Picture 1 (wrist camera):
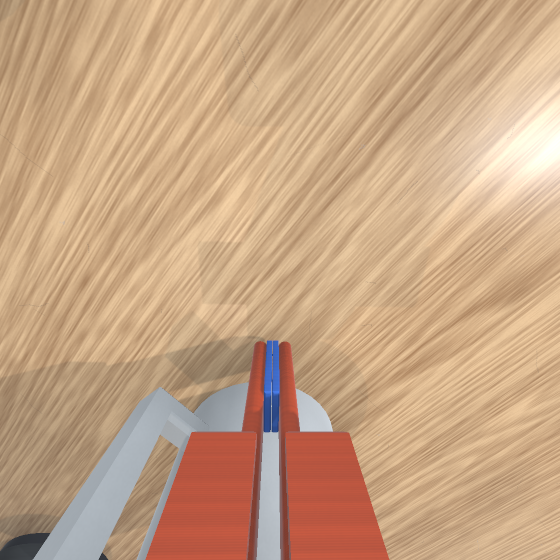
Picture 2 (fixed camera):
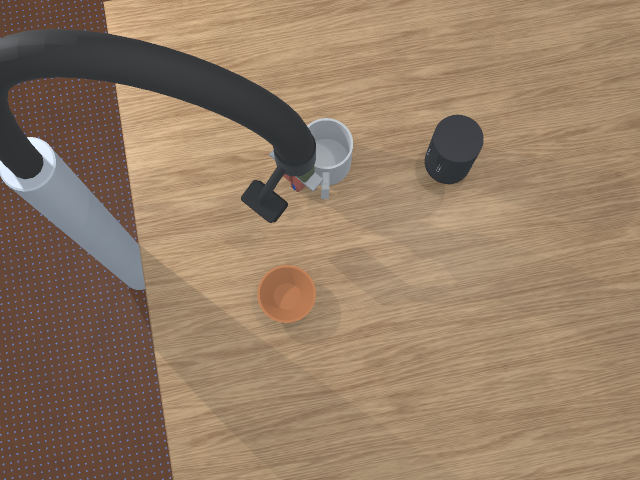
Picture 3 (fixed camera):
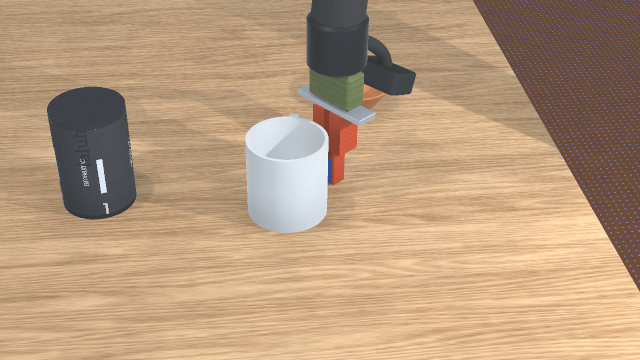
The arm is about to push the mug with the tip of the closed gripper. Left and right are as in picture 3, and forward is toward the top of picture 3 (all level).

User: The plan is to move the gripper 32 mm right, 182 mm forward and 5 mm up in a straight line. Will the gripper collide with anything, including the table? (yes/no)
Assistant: yes
